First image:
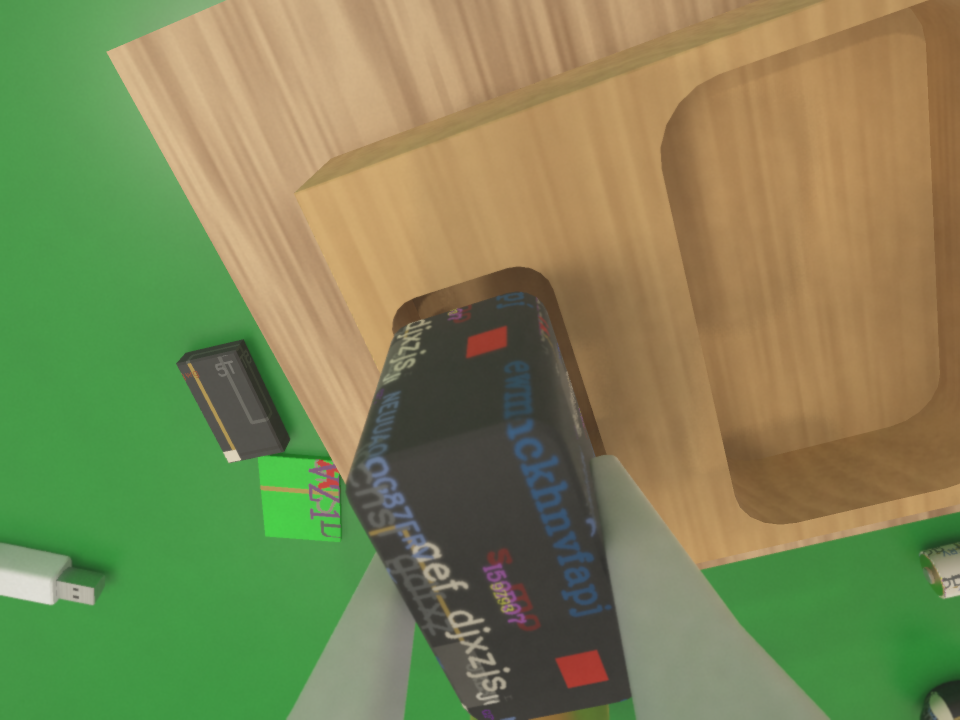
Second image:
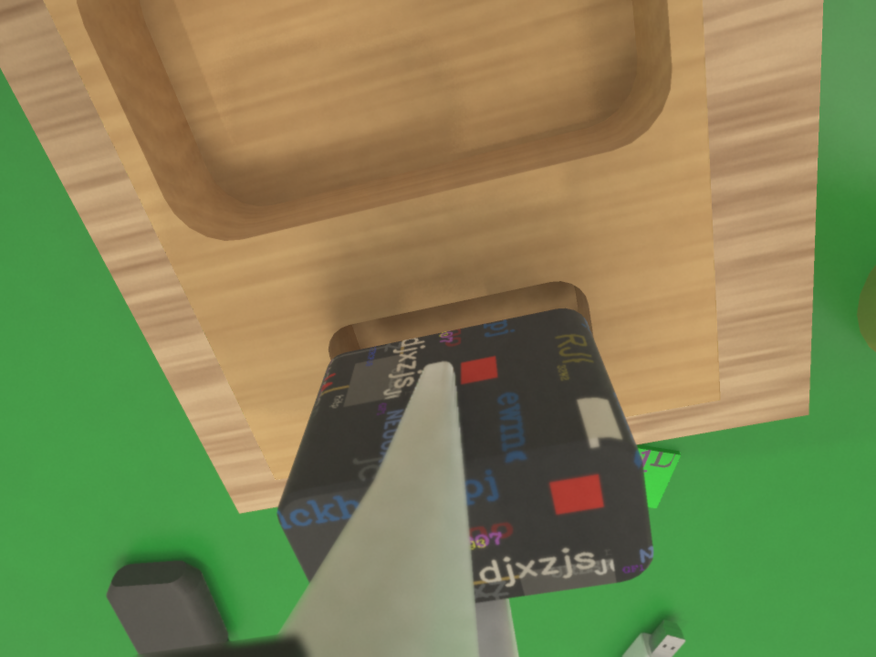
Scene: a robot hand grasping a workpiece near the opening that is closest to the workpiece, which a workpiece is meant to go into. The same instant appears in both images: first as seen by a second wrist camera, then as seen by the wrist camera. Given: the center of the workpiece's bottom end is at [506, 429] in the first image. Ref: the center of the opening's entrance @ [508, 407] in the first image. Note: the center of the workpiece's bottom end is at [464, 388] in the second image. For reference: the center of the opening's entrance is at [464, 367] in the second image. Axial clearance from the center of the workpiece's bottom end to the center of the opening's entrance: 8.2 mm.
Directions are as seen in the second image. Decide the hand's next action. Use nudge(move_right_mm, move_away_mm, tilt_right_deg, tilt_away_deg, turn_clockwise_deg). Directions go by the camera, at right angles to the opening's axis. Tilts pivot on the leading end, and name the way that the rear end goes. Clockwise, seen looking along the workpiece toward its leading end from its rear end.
nudge(0.2, -0.4, 0, 0, 0)
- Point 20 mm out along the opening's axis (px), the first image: [509, 466]
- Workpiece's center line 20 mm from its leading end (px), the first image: [507, 494]
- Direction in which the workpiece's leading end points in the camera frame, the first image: [0.03, -0.47, 0.88]
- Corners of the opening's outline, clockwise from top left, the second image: [319, 331], [584, 274], [603, 401], [363, 445]
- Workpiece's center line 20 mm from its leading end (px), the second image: [465, 448]
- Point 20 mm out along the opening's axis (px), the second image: [465, 420]
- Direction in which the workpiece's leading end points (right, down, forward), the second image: [0.03, -0.47, 0.88]
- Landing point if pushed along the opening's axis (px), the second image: [464, 368]
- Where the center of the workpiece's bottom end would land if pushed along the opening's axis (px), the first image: [506, 407]
